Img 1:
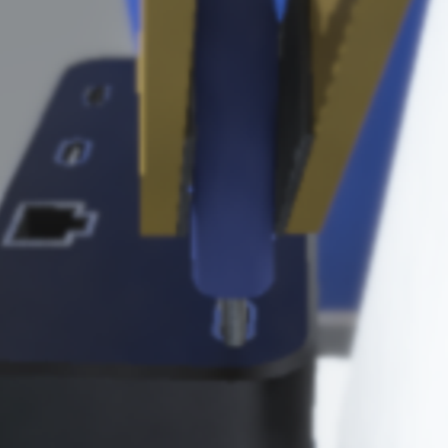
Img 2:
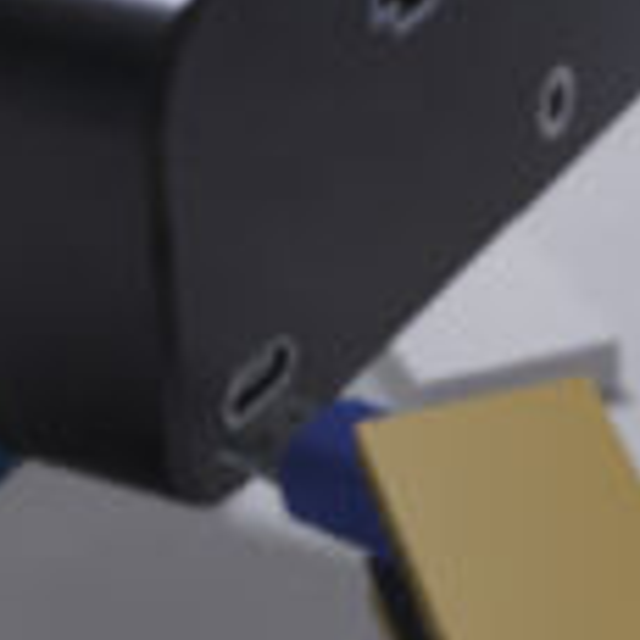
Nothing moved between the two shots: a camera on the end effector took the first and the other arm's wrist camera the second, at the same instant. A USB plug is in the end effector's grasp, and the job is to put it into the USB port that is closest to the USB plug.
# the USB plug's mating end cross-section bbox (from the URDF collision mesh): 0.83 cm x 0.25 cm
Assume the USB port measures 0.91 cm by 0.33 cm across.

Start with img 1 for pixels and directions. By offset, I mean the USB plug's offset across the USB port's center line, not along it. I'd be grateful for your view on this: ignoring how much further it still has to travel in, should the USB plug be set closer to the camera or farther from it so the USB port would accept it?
farther

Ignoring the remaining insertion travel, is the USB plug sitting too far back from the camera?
No.

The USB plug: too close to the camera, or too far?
Too close

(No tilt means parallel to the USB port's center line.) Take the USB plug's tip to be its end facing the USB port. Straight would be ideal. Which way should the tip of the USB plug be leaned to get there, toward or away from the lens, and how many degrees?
Toward the lens, 10°

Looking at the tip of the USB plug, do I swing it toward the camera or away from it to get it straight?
Toward
